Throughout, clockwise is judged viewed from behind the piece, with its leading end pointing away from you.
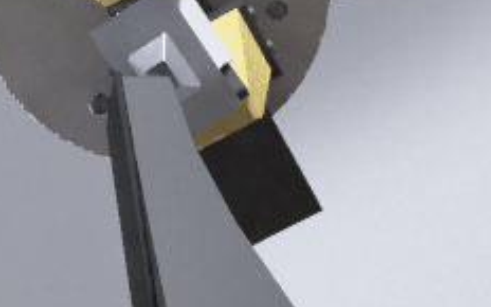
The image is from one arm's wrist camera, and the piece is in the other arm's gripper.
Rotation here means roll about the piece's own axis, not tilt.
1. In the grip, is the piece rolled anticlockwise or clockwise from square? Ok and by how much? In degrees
5 deg clockwise
